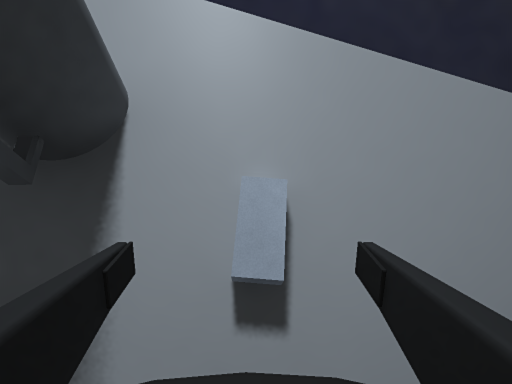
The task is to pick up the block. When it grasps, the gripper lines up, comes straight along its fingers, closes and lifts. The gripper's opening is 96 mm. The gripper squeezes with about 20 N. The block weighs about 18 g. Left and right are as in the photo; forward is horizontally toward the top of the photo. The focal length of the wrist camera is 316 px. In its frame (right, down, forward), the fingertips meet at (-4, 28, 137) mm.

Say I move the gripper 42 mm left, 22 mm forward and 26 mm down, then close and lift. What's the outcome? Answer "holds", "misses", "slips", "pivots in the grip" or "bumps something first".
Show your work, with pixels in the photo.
Open fingertips: (77, 228) and (258, 228)
Their height above the table: 13 mm
Way in: a finger hits the block at (259, 244).
Answer: bumps something first

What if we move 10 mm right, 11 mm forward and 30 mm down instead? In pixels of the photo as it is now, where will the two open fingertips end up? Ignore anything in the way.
(174, 251) and (353, 250)
